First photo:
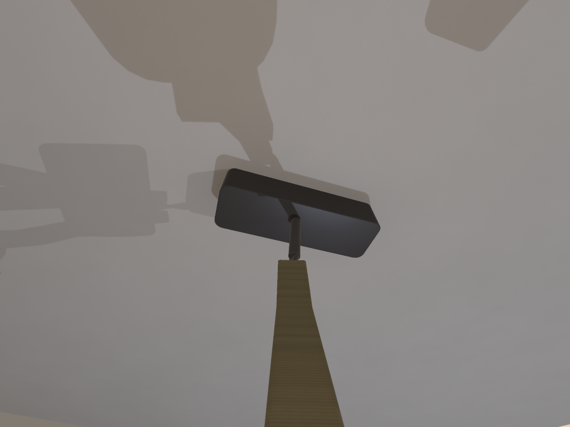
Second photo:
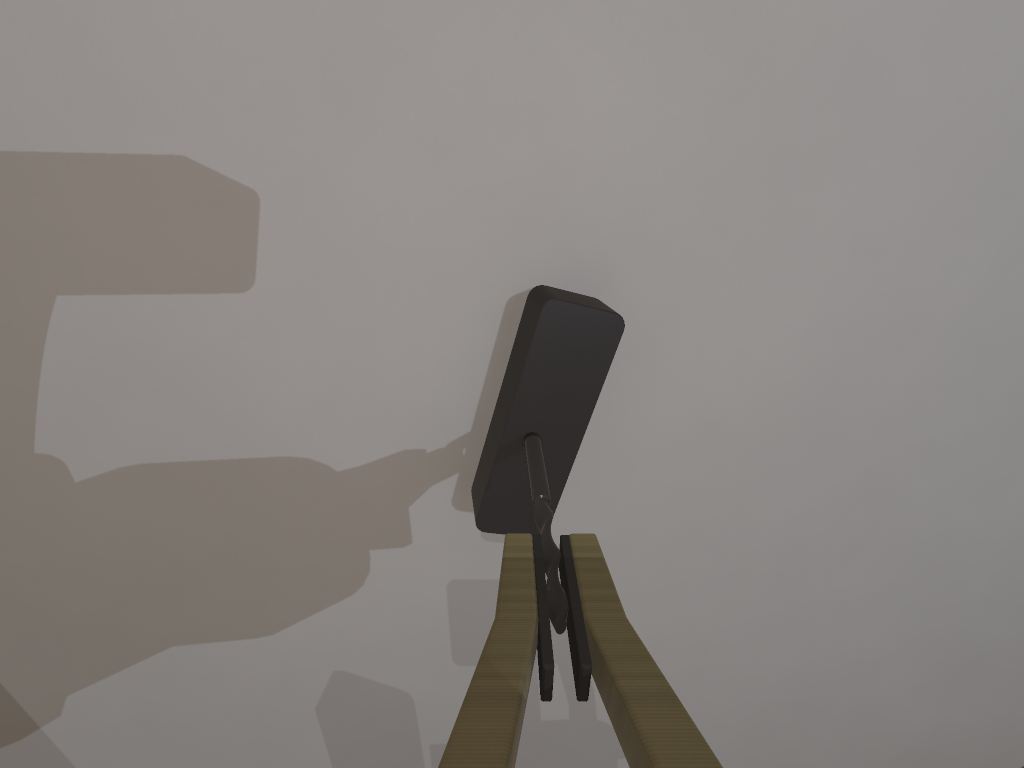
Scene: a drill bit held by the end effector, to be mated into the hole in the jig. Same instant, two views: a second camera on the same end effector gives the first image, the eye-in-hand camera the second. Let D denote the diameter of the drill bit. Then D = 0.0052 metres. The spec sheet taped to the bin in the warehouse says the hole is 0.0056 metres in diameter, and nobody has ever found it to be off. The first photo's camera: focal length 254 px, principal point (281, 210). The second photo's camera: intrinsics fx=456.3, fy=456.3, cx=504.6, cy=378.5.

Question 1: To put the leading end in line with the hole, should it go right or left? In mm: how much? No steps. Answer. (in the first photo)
Left, 1 mm

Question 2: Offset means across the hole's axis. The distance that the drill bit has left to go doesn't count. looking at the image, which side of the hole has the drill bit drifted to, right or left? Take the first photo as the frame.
right

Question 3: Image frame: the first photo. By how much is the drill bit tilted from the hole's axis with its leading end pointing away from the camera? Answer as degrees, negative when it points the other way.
6.9

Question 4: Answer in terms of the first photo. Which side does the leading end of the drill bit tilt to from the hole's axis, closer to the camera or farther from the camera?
Farther

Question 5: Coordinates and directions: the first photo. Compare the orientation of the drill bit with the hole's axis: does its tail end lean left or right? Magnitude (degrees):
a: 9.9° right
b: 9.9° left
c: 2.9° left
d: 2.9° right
c
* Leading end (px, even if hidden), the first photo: (295, 221)
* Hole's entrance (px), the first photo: (293, 218)
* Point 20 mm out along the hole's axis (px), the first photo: (295, 244)
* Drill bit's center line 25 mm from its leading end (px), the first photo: (294, 250)
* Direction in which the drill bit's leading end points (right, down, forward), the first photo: [0.07, -0.48, 0.87]
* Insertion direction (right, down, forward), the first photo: [0.01, -0.59, 0.81]
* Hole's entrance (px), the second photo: (531, 440)
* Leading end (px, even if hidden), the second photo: (532, 441)
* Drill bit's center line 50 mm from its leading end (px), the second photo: (551, 565)
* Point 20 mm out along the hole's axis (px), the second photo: (545, 475)
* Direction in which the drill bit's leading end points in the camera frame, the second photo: [-0.04, -0.46, 0.89]
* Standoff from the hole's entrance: 2 mm
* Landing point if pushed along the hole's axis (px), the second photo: (531, 437)
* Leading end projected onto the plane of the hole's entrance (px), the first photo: (295, 218)
